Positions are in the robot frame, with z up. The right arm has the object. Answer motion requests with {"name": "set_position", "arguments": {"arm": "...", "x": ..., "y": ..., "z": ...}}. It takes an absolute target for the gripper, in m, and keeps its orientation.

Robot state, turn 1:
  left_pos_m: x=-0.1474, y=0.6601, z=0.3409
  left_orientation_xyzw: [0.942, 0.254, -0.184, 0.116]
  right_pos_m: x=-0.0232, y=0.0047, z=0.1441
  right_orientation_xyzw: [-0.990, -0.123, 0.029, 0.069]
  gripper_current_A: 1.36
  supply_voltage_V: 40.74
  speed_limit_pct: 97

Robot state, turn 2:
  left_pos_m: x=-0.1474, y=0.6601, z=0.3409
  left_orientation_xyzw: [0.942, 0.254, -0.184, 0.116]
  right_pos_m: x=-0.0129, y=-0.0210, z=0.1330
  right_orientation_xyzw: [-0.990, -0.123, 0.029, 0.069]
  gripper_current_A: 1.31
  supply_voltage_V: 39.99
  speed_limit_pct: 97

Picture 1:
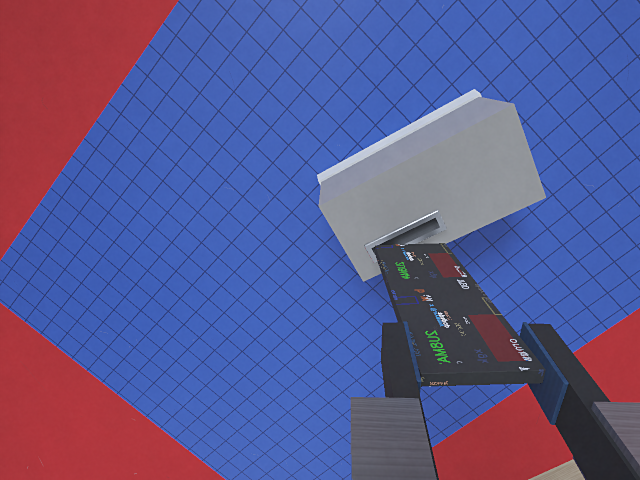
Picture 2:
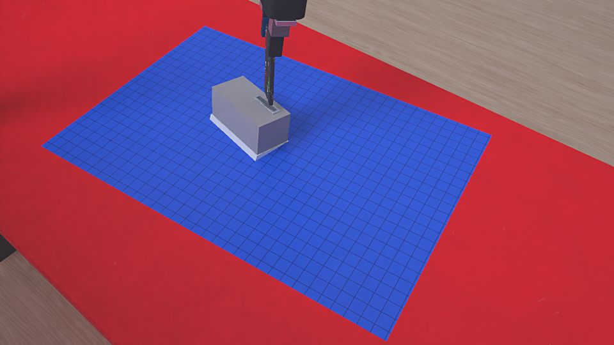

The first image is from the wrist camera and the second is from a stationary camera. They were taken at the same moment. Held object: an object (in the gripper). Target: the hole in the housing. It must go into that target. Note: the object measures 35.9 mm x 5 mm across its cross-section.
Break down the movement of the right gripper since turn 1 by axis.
x=0.0103, y=-0.0257, z=-0.0111

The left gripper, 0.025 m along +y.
{"name": "set_position", "arguments": {"arm": "left", "x": -0.1474, "y": 0.6851, "z": 0.3409}}
